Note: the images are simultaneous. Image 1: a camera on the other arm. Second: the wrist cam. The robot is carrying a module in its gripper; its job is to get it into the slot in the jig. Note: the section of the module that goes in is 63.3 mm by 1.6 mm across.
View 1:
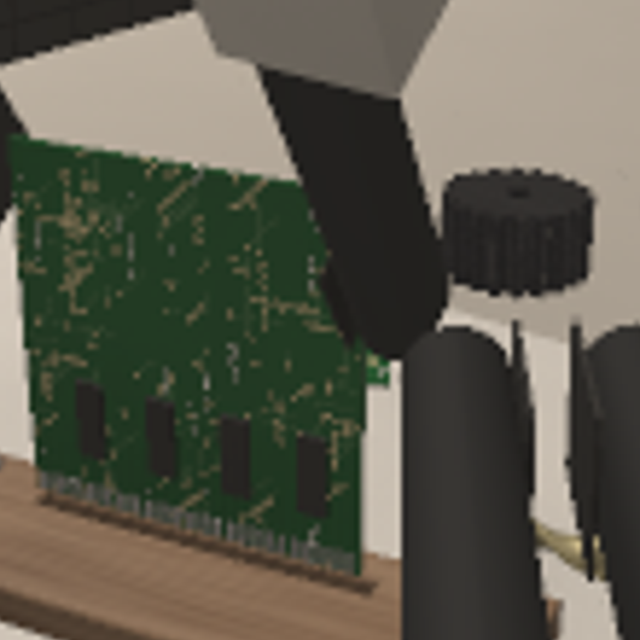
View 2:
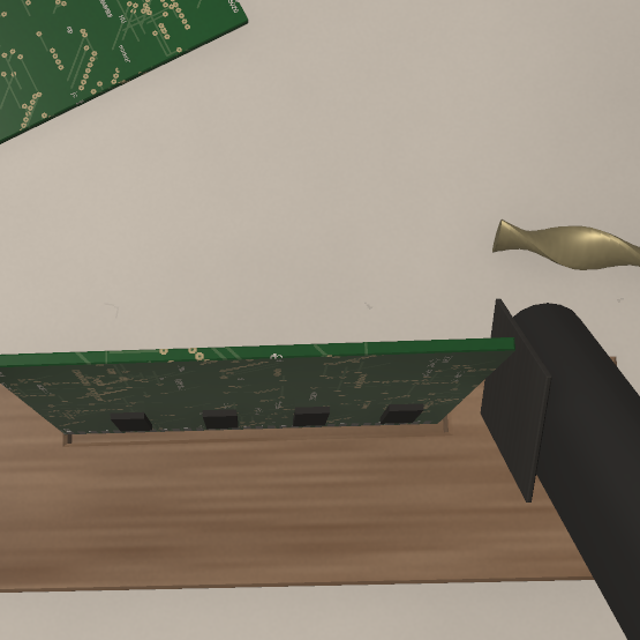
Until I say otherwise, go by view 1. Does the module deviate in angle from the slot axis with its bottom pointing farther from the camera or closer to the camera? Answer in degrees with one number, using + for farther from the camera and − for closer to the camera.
0
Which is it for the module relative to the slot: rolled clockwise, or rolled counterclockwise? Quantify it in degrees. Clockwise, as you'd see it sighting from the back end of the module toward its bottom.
0°
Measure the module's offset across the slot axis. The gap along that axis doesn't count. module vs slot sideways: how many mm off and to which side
0.9 mm, left
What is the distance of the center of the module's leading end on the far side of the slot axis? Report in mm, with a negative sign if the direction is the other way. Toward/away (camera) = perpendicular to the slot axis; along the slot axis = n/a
0.6
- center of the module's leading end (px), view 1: (192, 528)
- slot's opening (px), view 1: (198, 540)
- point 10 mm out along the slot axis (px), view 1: (195, 490)
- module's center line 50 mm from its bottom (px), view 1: (180, 254)
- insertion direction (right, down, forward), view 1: [-0.04, 0.90, 0.44]
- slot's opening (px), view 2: (255, 426)
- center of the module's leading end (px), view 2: (249, 424)
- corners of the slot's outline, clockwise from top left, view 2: (66, 421), (447, 409), (449, 431), (66, 442)
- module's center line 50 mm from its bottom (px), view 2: (246, 374)
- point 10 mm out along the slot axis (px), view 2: (255, 418)
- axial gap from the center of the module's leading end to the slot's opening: 2.1 mm
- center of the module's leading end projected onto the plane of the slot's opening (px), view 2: (249, 426)
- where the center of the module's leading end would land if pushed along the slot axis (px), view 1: (193, 539)
